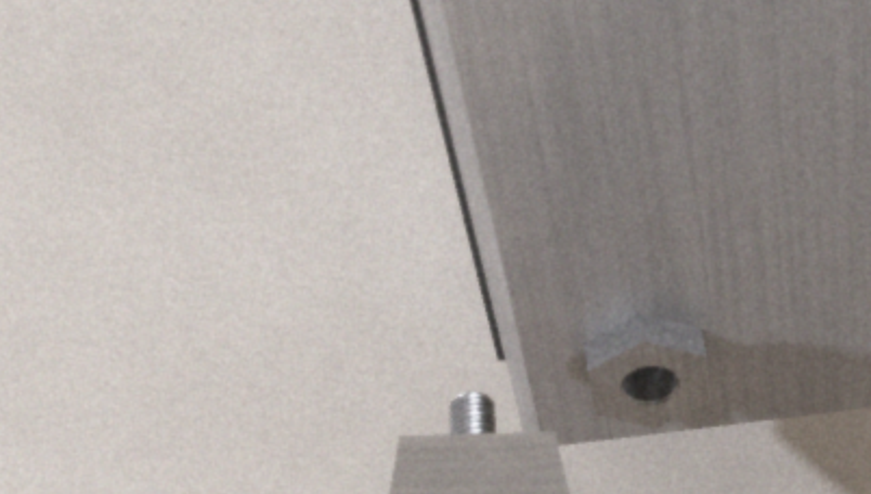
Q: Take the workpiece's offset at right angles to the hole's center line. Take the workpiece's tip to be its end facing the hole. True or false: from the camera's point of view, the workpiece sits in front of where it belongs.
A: True
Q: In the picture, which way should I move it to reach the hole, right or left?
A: right
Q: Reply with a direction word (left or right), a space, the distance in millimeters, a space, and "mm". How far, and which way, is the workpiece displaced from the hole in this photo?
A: left 15.6 mm
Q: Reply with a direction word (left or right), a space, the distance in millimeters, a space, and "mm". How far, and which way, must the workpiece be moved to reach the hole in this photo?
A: right 15.6 mm
